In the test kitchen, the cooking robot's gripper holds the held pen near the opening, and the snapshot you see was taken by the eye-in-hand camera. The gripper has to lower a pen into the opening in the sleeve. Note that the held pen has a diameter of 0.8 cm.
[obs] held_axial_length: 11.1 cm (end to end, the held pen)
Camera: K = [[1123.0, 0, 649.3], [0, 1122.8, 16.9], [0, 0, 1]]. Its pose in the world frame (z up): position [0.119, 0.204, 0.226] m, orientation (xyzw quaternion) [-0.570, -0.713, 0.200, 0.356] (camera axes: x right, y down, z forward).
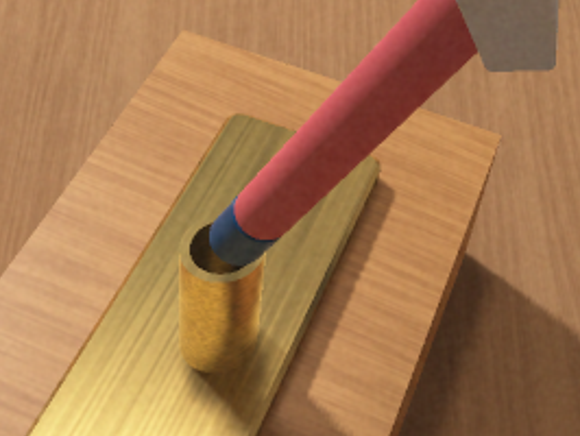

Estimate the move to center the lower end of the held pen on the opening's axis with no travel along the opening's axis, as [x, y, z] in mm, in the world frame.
[-3.2, -2.8, 0.0]
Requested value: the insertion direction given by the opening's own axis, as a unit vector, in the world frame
[0.00, 0.00, -1.00]
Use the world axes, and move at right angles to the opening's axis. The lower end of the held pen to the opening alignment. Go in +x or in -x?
-x
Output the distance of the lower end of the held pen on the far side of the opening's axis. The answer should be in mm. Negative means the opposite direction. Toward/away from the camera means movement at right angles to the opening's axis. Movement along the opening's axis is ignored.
-4.0
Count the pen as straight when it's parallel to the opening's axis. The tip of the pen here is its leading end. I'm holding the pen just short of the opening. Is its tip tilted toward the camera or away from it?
Away from the camera.
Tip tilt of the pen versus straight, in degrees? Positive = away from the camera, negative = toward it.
+13°
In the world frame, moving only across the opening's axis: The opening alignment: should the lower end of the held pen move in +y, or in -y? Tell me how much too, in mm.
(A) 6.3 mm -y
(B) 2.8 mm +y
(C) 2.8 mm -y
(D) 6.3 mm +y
C
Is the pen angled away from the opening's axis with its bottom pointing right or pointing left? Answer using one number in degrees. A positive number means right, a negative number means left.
-17
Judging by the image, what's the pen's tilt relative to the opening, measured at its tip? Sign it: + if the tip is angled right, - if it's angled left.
-17°
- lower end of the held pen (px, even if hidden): (236,240)
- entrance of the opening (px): (223,247)
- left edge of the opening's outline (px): (189,247)
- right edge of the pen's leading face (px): (257,242)
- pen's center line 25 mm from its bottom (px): (304,170)
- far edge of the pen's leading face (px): (238,220)
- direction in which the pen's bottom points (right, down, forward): [-0.58, 0.48, 0.66]
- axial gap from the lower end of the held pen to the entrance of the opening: 7.8 mm
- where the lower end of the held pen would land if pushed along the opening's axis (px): (234,270)
